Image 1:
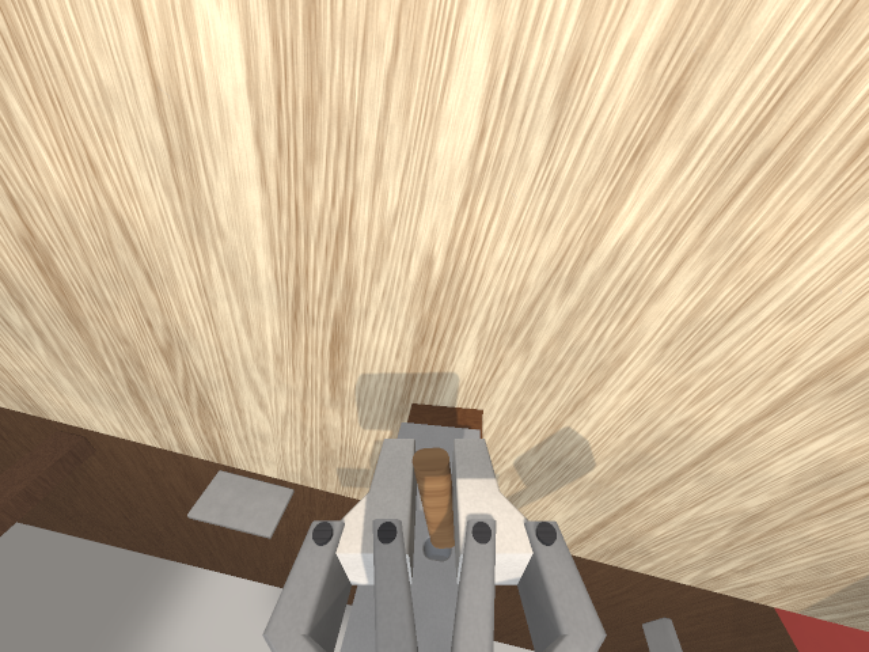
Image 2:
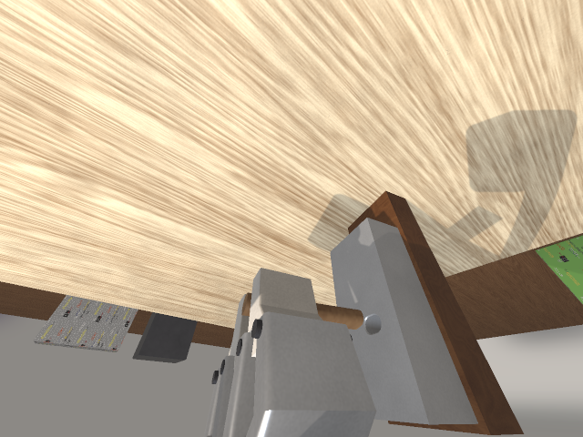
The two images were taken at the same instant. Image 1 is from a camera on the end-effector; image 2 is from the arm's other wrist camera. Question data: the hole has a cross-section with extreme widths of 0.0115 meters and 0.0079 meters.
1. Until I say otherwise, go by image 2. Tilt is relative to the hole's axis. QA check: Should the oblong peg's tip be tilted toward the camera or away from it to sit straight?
The tip should be tilted 3° away from the camera.

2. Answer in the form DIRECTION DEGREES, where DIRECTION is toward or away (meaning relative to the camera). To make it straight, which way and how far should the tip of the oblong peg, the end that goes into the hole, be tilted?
away 3

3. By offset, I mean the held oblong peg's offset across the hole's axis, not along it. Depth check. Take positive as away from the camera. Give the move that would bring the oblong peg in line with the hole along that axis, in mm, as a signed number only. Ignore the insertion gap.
+2.8

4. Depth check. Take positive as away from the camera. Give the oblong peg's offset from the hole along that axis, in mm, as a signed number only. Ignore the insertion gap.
-2.8

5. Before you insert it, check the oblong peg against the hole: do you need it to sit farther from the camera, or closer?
Farther

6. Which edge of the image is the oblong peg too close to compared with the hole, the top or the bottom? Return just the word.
top

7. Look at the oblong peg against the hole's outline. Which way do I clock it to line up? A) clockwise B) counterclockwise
A
